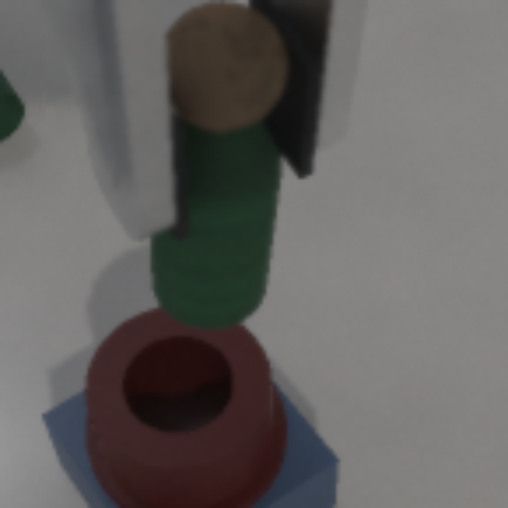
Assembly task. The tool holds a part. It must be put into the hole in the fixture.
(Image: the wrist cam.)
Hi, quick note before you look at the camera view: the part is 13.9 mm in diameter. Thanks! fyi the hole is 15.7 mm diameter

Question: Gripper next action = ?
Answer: Swing the part's top 5 deg left, pivoting on its lower end. Move the part 5.8 mm left and 2.6 mm to the far side. Then slide it straight in.

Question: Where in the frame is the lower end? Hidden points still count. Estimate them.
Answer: (209, 282)

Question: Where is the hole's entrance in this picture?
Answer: (178, 383)

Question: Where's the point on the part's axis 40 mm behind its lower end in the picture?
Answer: (223, 48)

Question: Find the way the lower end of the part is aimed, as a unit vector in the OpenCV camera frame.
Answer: [-0.05, 0.62, 0.78]

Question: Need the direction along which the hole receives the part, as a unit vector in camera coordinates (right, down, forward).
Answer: [0.04, 0.63, 0.78]

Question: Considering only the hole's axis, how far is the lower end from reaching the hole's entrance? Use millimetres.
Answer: 28.3 mm

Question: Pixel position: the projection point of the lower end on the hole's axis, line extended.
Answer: (159, 271)

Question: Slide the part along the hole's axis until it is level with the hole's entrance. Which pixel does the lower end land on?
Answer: (221, 393)

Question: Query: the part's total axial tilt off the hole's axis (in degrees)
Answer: 5 deg
